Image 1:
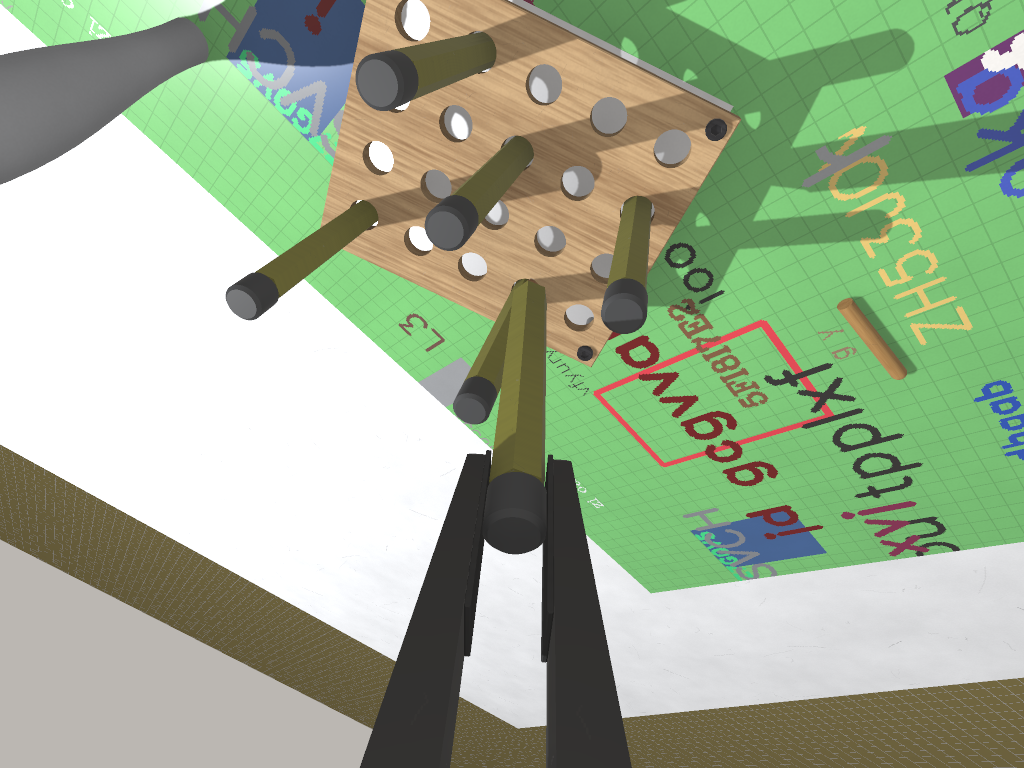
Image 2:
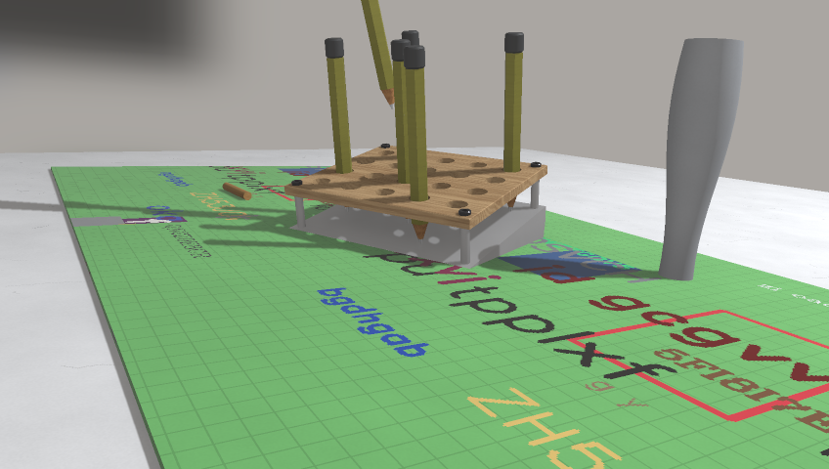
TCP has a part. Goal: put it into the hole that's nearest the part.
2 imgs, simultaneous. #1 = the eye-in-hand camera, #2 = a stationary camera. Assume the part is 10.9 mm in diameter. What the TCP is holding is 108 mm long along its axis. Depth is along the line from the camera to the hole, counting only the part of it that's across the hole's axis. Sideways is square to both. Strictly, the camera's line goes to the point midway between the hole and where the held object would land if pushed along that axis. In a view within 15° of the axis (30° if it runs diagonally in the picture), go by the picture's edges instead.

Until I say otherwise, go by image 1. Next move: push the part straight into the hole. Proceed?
Not yet. Swing the part's rear end 8 degrees left and 4 degrees away from the camera, pivoting on its leading end. Then slide it straight in.
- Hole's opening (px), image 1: (550, 241)
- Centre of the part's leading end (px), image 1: (531, 279)
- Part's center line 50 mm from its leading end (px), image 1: (526, 359)
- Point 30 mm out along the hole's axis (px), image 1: (535, 272)
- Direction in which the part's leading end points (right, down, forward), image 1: [0.06, -0.54, 0.84]
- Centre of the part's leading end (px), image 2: (392, 109)
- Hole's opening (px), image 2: (395, 165)
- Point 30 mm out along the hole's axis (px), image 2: (393, 119)
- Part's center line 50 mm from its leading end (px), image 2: (375, 26)
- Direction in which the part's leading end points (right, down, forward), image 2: [0.20, 0.91, 0.35]
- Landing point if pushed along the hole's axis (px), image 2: (395, 165)
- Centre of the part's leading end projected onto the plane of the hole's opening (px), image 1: (549, 240)

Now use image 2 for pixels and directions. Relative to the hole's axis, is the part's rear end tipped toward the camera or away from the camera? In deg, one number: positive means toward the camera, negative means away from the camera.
-1
